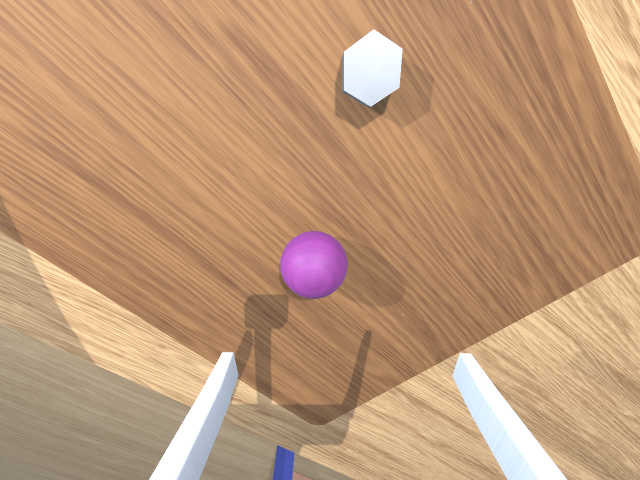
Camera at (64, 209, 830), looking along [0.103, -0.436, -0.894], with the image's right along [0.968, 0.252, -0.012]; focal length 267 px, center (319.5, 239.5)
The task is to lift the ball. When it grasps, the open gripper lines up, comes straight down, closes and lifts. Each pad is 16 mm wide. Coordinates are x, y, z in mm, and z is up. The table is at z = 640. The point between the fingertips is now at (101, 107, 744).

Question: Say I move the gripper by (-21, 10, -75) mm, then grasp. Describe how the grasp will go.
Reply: It's held firmly, and lifts cleanly.

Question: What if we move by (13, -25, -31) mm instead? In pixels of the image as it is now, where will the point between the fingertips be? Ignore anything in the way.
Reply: (349, 352)

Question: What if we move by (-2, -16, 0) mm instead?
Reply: (332, 385)
